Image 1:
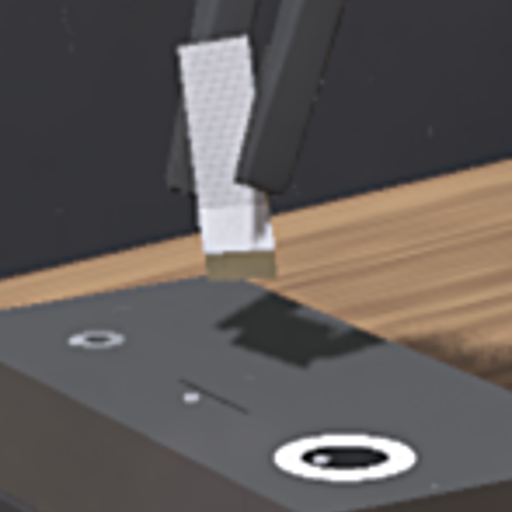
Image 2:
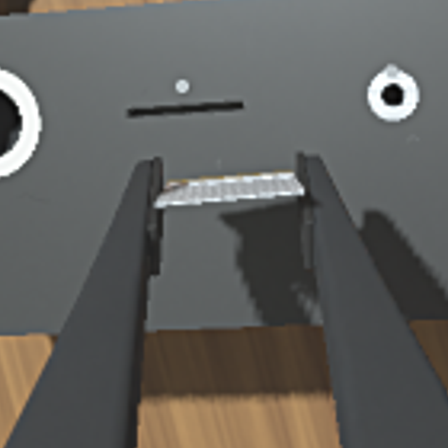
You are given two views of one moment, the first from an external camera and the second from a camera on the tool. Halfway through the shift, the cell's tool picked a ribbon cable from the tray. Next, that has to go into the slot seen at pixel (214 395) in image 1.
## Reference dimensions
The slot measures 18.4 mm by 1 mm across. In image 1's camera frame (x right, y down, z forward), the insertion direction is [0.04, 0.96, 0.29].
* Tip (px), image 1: (242, 279)
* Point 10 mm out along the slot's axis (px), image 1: (214, 324)
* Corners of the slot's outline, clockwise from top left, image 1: (177, 379), (184, 378), (253, 411), (246, 412)
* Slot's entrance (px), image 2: (184, 109)
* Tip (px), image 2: (229, 177)
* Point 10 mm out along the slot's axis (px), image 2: (166, 111)
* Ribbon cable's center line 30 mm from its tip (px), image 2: (230, 196)
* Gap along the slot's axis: 12.6 mm
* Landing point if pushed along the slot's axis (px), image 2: (249, 171)
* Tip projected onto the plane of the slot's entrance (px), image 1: (243, 367)
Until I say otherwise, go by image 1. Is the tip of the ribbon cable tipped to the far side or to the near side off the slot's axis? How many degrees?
Near side, 13°
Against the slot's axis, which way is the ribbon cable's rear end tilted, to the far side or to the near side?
Far side
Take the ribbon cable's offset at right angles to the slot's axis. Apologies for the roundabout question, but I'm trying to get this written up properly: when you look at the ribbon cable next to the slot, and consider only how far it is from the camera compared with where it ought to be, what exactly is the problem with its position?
It's too far from the camera
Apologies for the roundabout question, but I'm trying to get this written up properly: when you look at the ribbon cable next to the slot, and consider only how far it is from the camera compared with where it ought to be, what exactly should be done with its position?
Move it closer to the camera
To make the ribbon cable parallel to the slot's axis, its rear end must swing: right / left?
Right
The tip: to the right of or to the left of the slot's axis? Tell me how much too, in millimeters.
Right, 3.9 mm
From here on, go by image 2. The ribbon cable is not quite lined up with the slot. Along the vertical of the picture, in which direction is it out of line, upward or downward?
Downward
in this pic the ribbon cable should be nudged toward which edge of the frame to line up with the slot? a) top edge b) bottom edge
a
